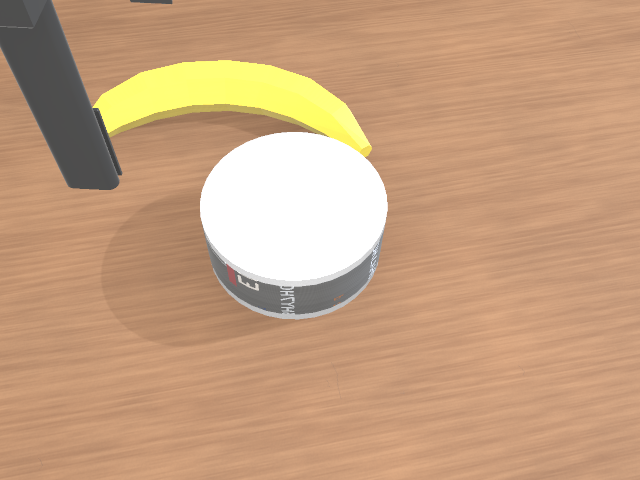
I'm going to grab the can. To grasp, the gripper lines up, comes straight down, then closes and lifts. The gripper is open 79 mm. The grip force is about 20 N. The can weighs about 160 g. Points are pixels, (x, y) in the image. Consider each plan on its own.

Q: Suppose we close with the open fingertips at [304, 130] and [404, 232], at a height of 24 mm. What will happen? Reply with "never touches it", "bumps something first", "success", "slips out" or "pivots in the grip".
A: slips out

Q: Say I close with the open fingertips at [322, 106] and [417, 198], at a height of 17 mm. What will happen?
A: A finger hits the banana on the way in.
